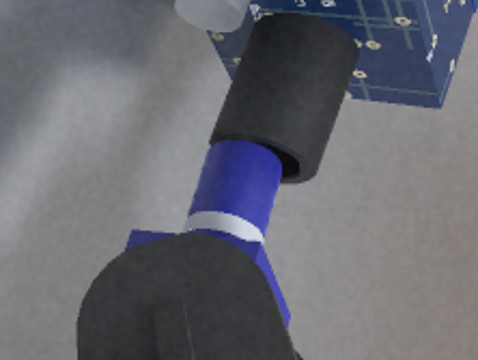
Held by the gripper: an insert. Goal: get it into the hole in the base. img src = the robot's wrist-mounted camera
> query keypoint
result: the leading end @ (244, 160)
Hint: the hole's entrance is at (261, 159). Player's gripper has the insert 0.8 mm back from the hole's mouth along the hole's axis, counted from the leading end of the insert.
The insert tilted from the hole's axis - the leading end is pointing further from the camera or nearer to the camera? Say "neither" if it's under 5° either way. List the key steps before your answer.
If it were straight, the insert would be seen about 66° from end-on
It's seen about 58° from end-on
Its tail end leans 66 - 58 = 8° nearer to the camera, so its leading end points further from the camera
=> Further
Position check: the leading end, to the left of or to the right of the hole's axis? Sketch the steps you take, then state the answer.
Leading end at (244, 160), hole at (261, 159)
Gap along the axis ≈ 0.8 mm
Pushed straight in, it lands at (246, 154)
Its miss has a component of 15.1 px to the left
Scale that way ≈ 8.72 px/mm
Offset = 15.1 / 8.72 = 1.7 mm
=> Left
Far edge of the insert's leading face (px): (238, 178)
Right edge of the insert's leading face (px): (280, 170)
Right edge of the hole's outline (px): (299, 172)
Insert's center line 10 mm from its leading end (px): (224, 231)
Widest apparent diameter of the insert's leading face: 74 px
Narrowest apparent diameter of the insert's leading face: 38 px
